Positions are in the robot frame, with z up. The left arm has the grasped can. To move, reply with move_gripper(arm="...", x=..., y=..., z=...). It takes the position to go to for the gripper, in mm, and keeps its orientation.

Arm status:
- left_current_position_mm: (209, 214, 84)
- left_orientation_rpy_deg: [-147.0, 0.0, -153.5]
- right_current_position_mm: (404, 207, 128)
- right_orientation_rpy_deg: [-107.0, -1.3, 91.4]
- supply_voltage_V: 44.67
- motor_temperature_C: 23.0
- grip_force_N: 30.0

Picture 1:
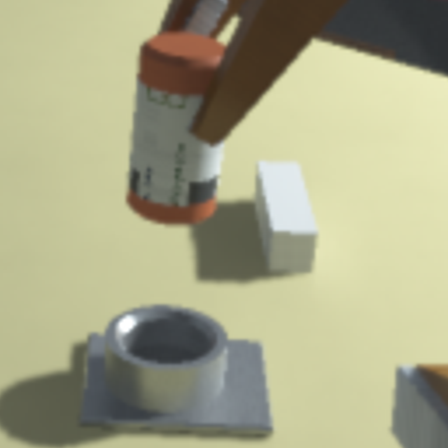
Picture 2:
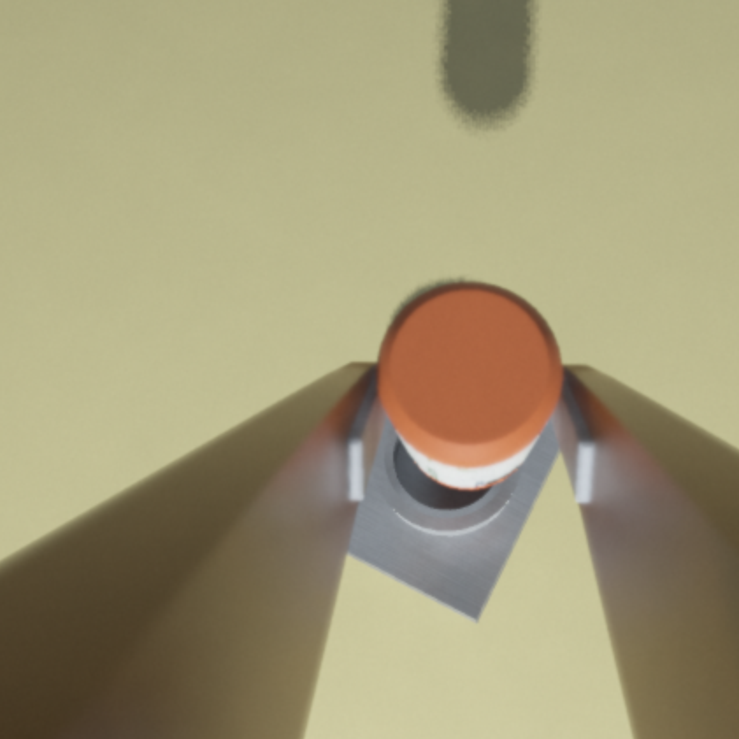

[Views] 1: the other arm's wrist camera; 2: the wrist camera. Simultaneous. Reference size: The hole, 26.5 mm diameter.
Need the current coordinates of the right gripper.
(404, 207, 128)
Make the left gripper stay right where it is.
move_gripper(arm="left", x=209, y=214, z=84)
